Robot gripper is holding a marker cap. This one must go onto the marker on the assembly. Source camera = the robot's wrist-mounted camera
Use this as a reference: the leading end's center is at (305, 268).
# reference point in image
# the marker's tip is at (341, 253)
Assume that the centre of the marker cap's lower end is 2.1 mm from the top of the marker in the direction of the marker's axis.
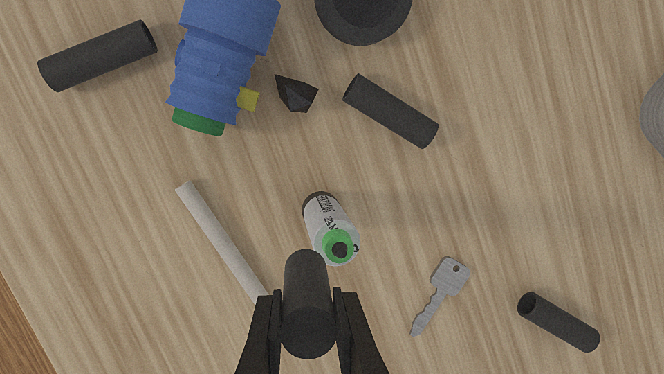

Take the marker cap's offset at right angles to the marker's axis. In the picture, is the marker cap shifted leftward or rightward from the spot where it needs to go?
It's shifted leftward.

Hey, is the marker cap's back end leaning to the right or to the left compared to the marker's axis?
left

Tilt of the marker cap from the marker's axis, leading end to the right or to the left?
right

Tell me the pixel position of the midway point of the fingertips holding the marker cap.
(307, 306)

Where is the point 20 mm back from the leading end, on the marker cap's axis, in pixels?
(306, 290)

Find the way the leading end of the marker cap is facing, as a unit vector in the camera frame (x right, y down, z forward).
[-0.07, -0.19, 0.98]

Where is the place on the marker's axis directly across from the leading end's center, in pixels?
(342, 255)

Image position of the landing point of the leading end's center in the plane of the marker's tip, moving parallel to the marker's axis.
(305, 266)

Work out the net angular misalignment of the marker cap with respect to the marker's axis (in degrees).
3
